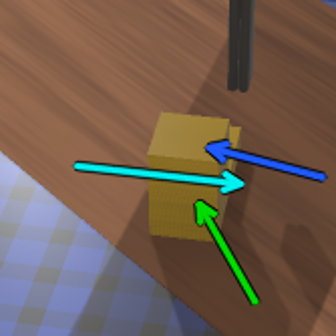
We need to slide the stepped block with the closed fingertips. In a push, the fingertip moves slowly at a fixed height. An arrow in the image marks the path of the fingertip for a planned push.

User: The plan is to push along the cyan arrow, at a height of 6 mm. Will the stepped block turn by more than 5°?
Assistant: Yes

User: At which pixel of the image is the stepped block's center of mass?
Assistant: (192, 172)

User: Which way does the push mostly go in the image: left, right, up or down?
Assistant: right

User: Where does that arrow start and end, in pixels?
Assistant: From (76, 165) to (240, 183)
